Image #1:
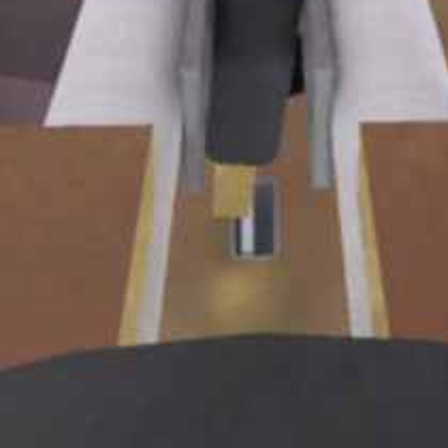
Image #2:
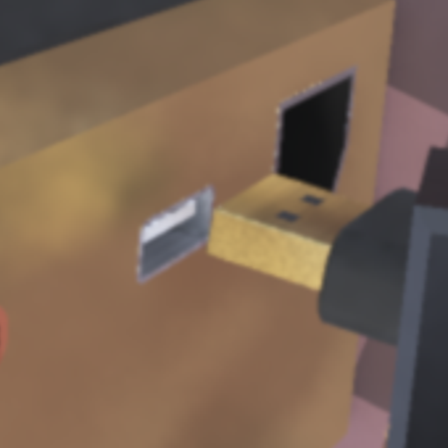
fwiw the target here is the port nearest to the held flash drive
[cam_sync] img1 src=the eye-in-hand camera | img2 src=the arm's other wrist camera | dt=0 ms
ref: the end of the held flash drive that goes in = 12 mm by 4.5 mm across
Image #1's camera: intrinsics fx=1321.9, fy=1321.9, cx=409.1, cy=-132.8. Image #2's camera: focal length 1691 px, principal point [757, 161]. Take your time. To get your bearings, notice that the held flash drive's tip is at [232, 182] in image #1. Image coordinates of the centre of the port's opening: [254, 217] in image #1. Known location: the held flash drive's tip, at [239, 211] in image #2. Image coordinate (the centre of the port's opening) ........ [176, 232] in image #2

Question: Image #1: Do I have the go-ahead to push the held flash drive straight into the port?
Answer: No. Tilt the held flash drive's tail end 6° left, pivoting on its leading end. Move the held flash drive 0.0029 m right and 0.0013 m closer to the camera. Then slide it straight in.
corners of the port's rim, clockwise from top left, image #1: [235, 181], [273, 180], [274, 255], [233, 256]
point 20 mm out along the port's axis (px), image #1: [255, 107]
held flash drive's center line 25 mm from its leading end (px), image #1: [251, 36]
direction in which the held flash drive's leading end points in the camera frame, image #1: [-0.17, 0.83, 0.54]
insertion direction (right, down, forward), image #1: [-0.07, 0.82, 0.56]
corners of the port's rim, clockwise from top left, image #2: [143, 226], [212, 188], [208, 237], [139, 279]
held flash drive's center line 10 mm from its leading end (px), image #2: [339, 244]
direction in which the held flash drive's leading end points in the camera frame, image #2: [-0.95, -0.30, 0.09]
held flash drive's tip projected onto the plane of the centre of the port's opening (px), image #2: [185, 199]
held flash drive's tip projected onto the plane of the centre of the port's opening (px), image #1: [232, 210]
